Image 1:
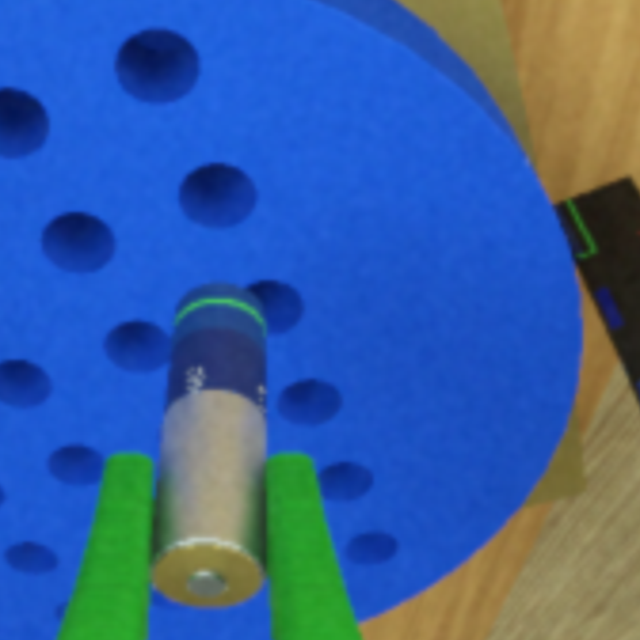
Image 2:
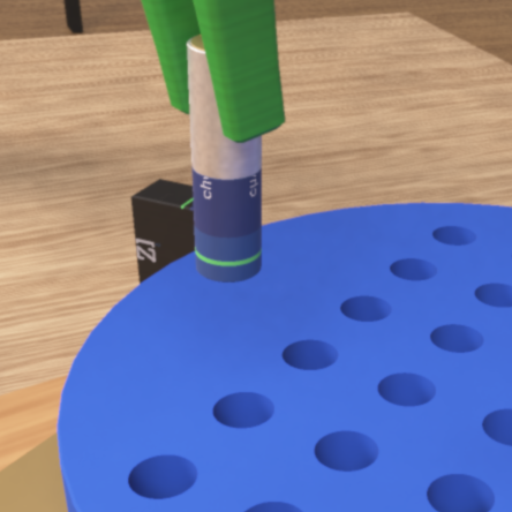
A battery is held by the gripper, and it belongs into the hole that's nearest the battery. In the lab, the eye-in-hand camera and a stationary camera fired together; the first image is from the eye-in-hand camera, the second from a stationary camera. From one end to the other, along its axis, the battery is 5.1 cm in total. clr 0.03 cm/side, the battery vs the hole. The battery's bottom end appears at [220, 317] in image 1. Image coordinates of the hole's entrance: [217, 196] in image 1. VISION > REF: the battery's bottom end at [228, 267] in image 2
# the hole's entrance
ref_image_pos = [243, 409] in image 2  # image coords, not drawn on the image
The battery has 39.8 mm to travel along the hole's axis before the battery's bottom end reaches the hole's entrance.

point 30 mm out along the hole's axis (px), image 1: [219, 291]
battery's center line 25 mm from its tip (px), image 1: [214, 430]
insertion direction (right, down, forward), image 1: [0.00, -0.73, 0.68]
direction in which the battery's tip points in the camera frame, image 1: [0.04, -0.73, 0.68]
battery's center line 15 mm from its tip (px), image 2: [227, 206]
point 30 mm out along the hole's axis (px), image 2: [239, 302]
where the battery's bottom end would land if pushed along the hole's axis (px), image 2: [235, 412]
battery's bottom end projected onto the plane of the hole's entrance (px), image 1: [218, 186]

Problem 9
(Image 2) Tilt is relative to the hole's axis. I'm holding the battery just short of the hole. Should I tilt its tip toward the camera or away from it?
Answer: Toward the camera.

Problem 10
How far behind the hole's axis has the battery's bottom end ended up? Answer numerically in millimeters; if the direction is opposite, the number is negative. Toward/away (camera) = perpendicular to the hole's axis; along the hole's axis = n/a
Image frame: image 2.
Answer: -1.1

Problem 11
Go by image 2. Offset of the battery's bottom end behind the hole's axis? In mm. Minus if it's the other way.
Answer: -1.1

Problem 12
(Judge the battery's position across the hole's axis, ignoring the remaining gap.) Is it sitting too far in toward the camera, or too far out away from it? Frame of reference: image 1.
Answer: Too far in toward the camera
